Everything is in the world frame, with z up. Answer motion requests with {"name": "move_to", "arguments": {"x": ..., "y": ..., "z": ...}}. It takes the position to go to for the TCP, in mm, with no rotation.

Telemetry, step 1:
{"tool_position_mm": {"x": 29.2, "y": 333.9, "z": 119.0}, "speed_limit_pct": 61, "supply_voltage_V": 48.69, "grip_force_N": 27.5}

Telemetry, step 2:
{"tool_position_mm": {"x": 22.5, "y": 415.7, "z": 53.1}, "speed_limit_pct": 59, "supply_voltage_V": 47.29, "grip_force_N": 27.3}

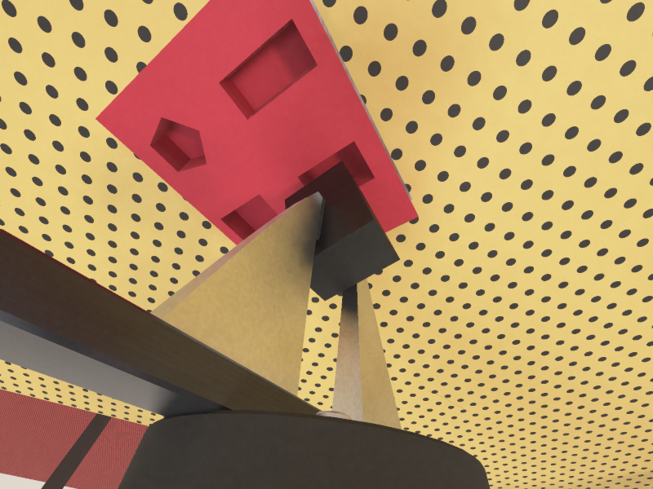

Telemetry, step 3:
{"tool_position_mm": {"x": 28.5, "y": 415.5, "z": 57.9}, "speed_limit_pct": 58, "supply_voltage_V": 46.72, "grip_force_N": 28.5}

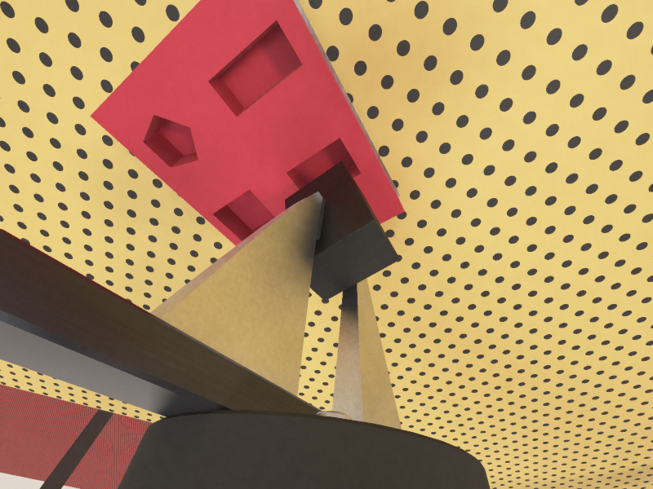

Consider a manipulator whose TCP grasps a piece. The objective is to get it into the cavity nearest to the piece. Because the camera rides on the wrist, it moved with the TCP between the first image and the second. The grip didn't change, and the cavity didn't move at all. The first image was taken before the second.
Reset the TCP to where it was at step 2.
{"name": "move_to", "arguments": {"x": 22.5, "y": 415.7, "z": 53.1}}
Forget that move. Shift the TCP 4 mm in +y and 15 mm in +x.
{"name": "move_to", "arguments": {"x": 43.5, "y": 419.5, "z": 57.9}}
